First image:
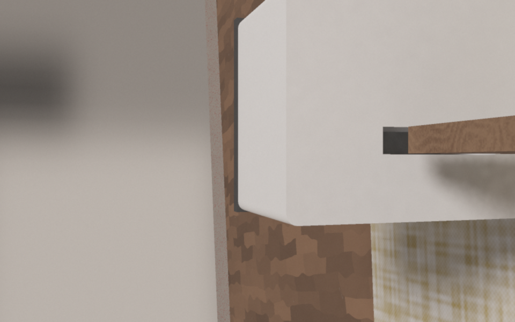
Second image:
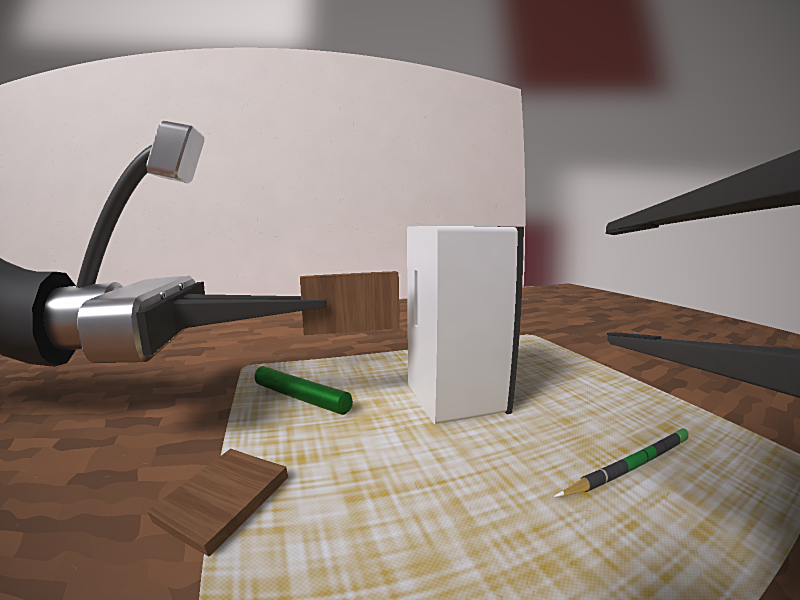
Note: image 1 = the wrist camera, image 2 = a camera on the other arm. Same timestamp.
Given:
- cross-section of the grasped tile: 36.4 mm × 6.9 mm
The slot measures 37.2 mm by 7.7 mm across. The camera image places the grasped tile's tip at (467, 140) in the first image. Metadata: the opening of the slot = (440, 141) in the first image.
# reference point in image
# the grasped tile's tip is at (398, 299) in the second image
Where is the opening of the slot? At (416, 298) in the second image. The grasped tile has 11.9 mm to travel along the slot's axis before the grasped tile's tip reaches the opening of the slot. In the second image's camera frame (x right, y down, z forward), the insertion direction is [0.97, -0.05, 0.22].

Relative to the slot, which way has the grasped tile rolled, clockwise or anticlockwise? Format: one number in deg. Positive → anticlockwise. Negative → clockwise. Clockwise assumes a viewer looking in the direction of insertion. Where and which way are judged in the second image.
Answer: 0.0
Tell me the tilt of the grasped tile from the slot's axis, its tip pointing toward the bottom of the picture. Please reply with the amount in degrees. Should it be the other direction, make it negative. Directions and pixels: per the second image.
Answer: -0.4
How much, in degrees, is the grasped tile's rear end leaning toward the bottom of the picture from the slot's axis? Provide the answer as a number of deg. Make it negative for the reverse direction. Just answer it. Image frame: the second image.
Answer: 0.4
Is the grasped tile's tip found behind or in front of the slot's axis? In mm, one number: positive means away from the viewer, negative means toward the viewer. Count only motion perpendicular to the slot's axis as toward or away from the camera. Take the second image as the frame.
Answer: 0.3
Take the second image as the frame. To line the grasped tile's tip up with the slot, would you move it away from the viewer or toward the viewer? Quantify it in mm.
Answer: toward, 0.3 mm
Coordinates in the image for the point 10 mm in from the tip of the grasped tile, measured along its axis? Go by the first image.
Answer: (494, 139)
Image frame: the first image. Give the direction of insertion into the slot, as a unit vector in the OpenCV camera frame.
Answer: [-0.29, 0.00, 0.96]
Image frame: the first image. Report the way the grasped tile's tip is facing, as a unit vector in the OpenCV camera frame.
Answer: [-0.30, 0.00, 0.95]
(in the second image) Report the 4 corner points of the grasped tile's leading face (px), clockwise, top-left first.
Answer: (396, 271), (398, 272), (399, 328), (397, 325)
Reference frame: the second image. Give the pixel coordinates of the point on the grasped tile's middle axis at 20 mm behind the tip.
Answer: (367, 301)
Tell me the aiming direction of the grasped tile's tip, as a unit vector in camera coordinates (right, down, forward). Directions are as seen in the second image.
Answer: [0.97, -0.06, 0.22]
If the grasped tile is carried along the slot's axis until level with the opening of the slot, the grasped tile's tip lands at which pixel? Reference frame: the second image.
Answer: (415, 298)
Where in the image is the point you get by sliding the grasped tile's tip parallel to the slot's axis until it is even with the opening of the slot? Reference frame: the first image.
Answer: (440, 142)
